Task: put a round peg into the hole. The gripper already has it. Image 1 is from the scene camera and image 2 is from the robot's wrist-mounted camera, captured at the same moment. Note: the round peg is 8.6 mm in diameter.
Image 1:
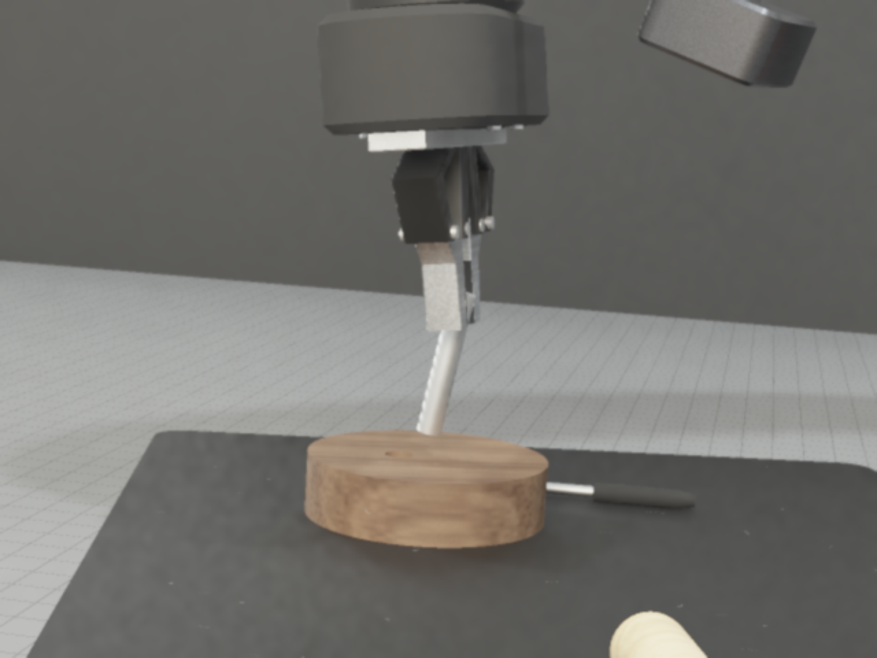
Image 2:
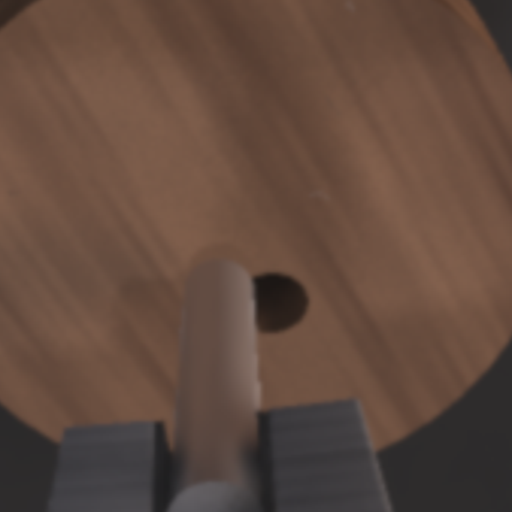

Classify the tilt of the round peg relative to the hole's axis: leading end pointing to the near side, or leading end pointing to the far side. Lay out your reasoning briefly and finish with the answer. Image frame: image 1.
If it were straight, the round peg would be seen about 78° from end-on
It's seen about 76° from end-on
Its back end leans 78 - 76 = 2° to the near side, so its leading end points to the far side
Answer: far side

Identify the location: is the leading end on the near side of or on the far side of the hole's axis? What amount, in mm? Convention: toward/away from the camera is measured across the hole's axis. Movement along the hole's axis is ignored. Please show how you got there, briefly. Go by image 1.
Image 1: leading end at (428, 431), hole at (399, 454)
Image 2: leading end at (218, 290), hole at (271, 303)
Let g be the gap along the axis, d the offset away from image 1's camera, and s the offset to the right in image 1
s ≈ 9.9 mm
In image 1 it looks 8.5 mm out along the axis: 0.98 g + 0.22 d = 8.5
In image 2 it looks -6.3 mm across the axis (right is positive): -0.96 d - 0.28 s = -6.3
Solving: g = 7.8 mm, d = 3.7 mm
Answer: 3.7 mm to the far side

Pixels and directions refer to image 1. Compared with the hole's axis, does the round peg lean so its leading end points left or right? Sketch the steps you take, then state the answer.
Leading end at (428, 431)
30 mm back along its center line: (449, 349)
If it were straight, that would be at (434, 346)
The difference has a component of 15.3 px right
At about 2.89 px/mm, that's 15.3 / 2.89 = 5.3 mm
Its back end leans asin(5.3 / 30) = 10° that way, so its leading end points left
Answer: left
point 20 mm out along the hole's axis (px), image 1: (402, 397)
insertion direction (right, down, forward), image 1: [-0.06, 0.99, 0.14]
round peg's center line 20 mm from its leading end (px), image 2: (217, 364)
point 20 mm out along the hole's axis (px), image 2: (280, 399)
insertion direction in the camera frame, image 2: [0.02, -0.33, 0.95]
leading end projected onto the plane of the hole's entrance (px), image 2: (217, 255)
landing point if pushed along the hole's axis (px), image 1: (427, 453)

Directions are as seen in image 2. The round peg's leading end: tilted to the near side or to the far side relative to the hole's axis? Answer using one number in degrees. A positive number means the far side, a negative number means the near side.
11

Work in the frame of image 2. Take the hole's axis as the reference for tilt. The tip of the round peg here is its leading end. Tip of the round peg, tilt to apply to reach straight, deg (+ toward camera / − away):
11°

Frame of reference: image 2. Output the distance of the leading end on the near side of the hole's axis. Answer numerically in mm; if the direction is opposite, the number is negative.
8.2

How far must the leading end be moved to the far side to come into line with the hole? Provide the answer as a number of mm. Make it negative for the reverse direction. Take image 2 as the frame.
8.2
